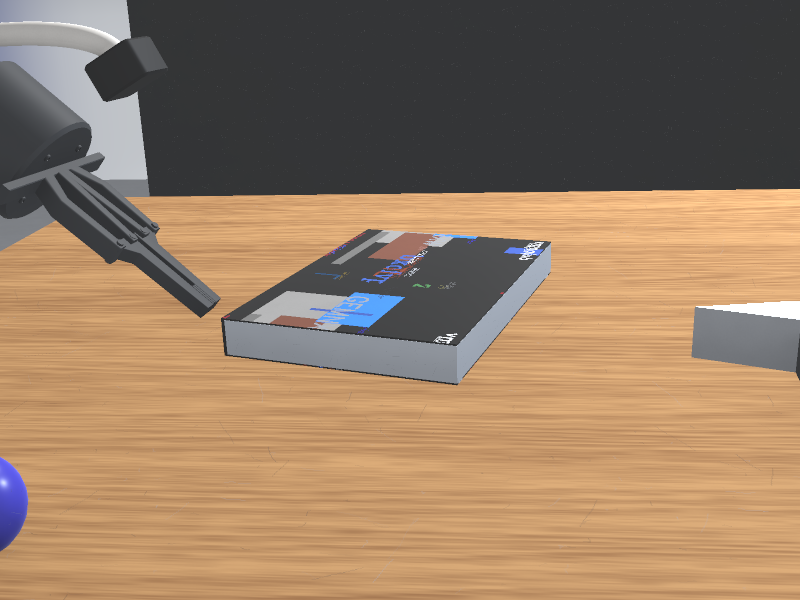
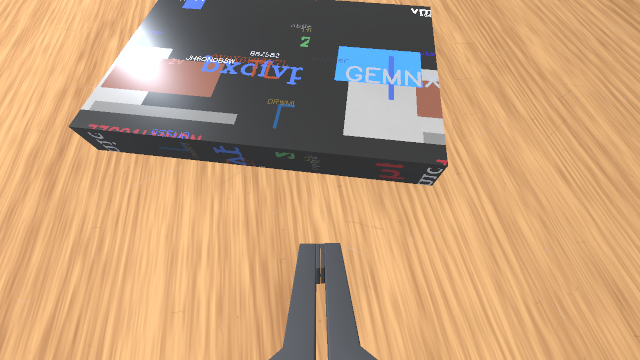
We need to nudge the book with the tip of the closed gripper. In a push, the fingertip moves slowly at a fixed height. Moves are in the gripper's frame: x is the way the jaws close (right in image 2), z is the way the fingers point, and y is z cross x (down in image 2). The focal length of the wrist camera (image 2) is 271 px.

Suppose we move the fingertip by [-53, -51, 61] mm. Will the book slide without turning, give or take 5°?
No
